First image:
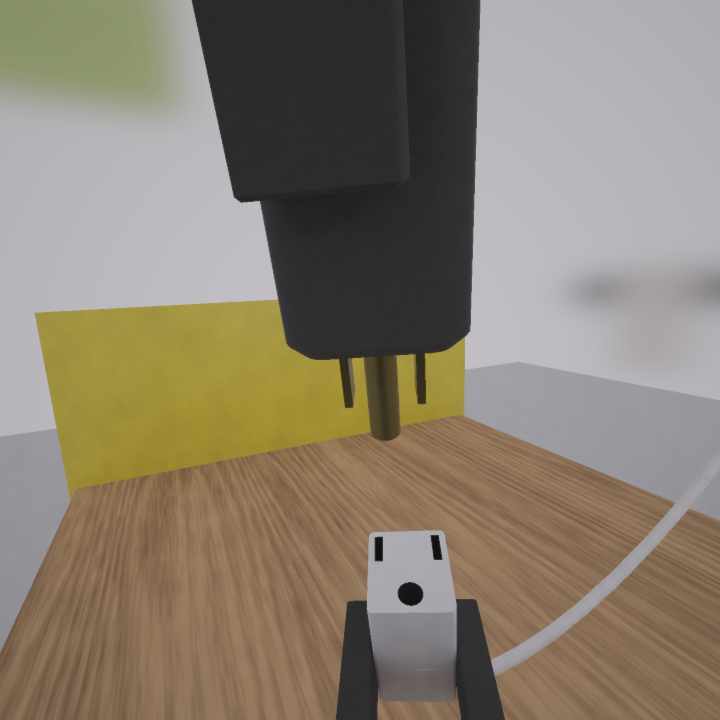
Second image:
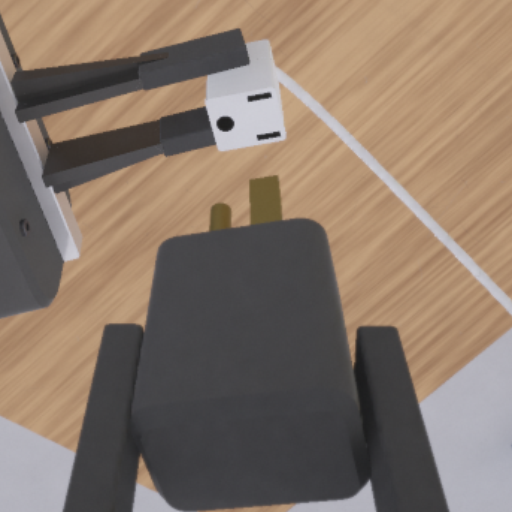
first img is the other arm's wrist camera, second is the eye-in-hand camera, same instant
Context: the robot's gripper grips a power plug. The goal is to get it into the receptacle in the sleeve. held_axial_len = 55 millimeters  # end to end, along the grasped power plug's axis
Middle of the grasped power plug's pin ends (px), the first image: (385, 413)
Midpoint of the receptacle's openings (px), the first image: (408, 567)
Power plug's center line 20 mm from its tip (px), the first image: (377, 301)
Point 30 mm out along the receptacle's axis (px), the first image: (400, 453)
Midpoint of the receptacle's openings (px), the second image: (245, 120)
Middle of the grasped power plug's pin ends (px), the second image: (247, 205)
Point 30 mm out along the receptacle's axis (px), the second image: (248, 188)
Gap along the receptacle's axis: 38.7 mm
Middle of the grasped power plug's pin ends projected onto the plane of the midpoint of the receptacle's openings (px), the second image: (244, 113)
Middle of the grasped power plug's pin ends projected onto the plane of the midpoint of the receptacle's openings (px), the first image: (398, 568)
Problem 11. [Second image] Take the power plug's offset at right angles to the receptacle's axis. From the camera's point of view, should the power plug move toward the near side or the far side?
Toward the far side.
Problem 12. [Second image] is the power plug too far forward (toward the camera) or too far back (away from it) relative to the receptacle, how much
too far forward, 2.1 mm
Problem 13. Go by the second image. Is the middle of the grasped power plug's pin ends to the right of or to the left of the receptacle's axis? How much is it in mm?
Left, 0.4 mm
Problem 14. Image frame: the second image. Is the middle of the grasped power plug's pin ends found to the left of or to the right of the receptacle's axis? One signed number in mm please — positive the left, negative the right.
+0.4
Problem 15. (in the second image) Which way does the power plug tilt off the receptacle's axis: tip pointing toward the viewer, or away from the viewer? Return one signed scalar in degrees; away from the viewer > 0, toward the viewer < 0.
-1
